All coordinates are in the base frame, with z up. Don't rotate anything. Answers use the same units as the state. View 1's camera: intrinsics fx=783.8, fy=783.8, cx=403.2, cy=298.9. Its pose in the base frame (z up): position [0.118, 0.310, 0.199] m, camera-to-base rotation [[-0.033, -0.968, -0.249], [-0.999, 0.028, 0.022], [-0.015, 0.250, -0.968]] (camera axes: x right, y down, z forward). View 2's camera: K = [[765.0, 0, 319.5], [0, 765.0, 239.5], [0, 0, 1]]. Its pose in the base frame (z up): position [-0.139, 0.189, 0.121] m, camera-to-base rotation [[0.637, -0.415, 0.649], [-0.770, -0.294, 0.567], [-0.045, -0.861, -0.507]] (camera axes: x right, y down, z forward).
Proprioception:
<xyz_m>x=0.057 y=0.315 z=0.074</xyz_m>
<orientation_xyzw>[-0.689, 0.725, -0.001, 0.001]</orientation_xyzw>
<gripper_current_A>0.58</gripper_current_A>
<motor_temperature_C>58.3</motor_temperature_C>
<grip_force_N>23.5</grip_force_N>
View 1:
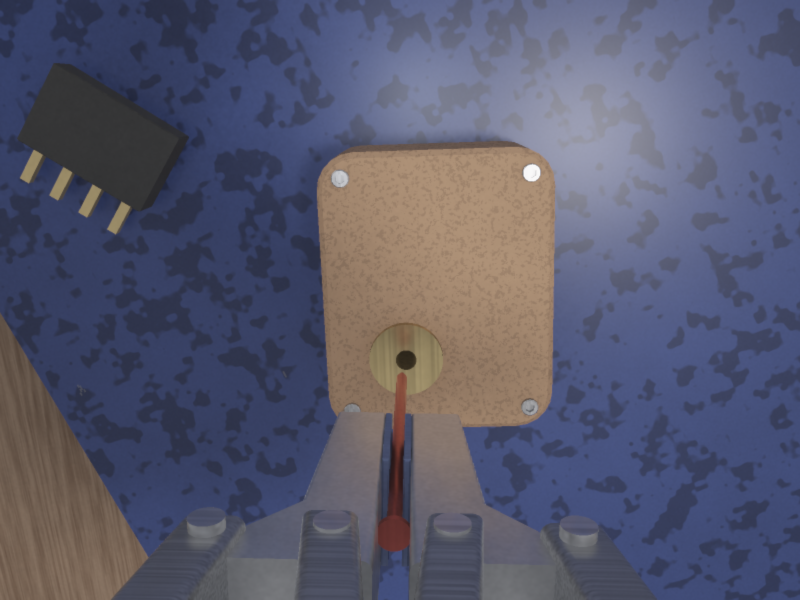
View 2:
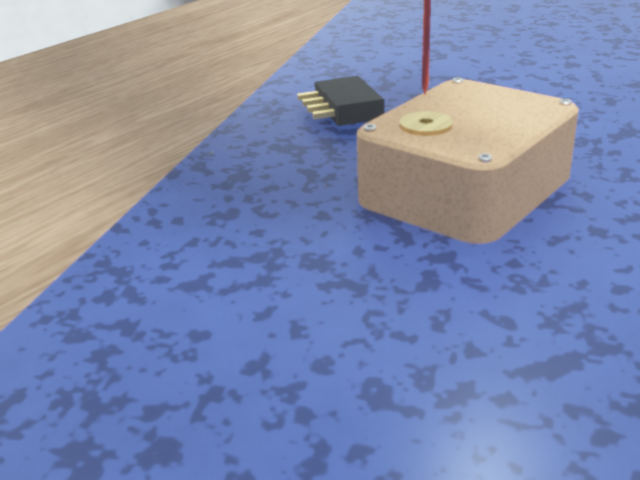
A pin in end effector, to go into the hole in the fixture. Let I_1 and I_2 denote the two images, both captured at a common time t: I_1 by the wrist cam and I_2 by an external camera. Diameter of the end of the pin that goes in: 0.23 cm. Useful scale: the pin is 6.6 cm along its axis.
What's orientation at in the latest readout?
[-0.689, 0.725, -0.001, 0.001]
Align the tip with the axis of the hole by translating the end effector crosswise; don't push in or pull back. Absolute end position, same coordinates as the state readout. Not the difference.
x=0.057 y=0.314 z=0.074
